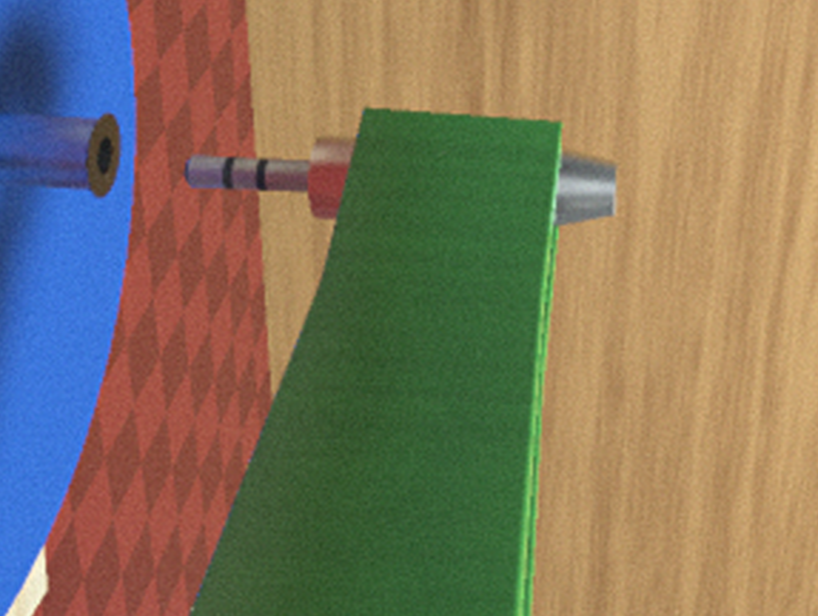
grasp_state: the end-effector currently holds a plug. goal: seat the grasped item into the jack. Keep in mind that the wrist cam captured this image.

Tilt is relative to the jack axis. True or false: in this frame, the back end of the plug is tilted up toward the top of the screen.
True
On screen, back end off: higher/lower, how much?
Higher, 2°
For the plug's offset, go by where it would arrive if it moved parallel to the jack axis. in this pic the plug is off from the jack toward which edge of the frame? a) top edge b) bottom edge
b
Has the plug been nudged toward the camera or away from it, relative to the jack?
Toward it
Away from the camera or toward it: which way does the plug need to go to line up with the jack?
away
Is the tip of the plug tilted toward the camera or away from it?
away
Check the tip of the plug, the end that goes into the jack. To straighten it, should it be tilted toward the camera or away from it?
Toward the camera
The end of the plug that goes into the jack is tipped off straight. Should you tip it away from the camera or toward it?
toward
